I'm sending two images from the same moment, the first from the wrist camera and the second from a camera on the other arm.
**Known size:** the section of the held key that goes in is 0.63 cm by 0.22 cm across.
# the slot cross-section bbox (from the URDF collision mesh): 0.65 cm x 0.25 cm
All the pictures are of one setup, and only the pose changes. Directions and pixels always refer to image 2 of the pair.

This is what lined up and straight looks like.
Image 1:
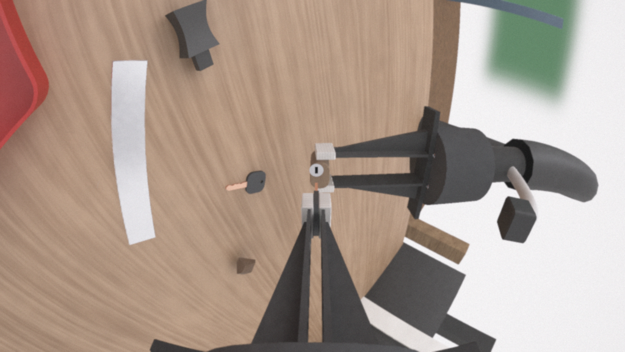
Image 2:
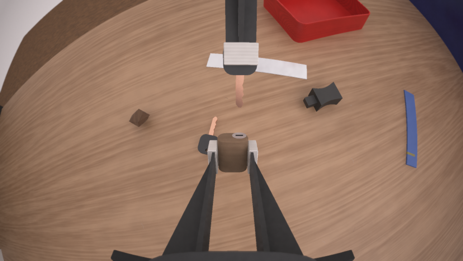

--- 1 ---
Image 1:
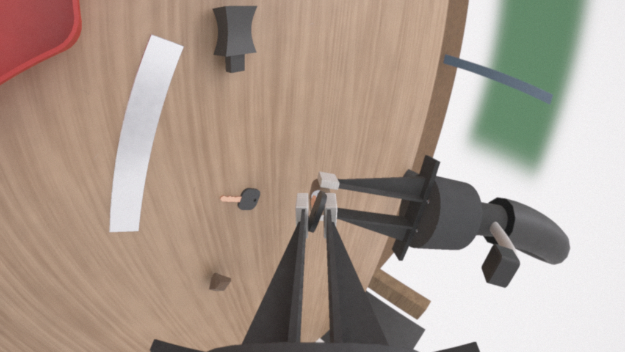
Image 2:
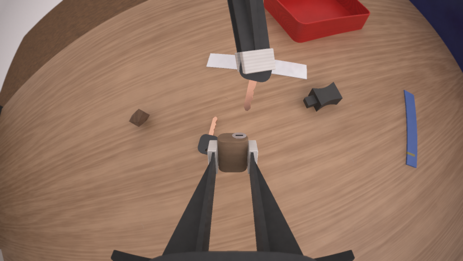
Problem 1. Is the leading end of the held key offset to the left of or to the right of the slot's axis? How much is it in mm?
5.8 mm right
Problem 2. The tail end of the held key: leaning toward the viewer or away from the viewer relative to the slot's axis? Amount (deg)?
0.8° away
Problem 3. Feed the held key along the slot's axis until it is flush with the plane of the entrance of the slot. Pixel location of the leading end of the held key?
(245, 132)
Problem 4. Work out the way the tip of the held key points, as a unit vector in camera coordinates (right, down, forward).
[-0.19, 0.90, 0.39]
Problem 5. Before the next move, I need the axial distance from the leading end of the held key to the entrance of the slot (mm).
20.4

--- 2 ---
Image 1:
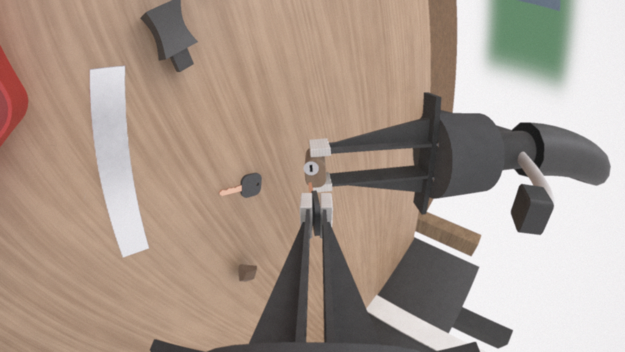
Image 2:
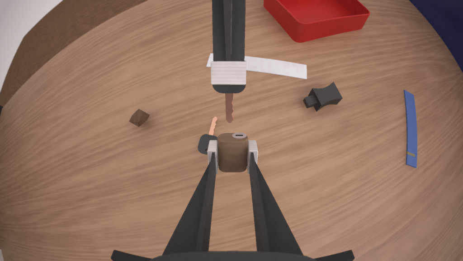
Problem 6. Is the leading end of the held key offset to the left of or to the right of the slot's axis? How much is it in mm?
8.0 mm left
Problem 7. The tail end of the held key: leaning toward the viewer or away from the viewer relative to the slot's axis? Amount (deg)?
6.8° toward
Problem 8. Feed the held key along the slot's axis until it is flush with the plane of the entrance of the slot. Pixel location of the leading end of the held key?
(229, 134)
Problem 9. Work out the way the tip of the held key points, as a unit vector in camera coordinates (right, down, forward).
[0.01, 0.86, 0.51]
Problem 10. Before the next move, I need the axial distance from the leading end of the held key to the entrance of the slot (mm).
11.5

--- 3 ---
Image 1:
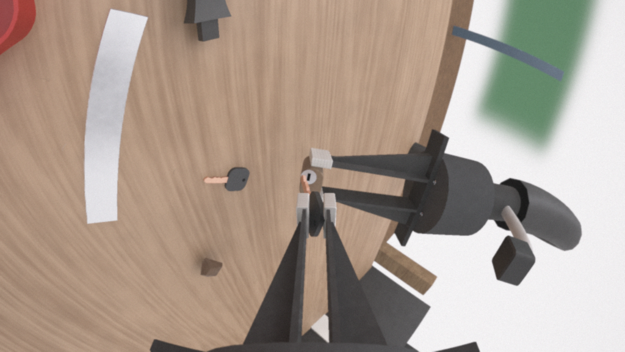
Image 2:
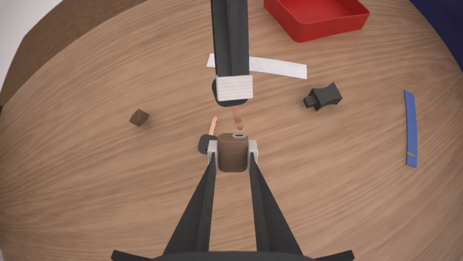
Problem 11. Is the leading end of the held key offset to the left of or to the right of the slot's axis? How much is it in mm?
1.3 mm right
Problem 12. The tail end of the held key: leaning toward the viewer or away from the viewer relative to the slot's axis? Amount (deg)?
17.0° toward
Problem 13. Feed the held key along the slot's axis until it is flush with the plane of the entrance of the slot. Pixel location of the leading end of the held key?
(240, 133)
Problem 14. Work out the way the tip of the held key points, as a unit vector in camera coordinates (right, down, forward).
[0.23, 0.75, 0.63]
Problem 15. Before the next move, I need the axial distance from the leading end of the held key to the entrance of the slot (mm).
3.4
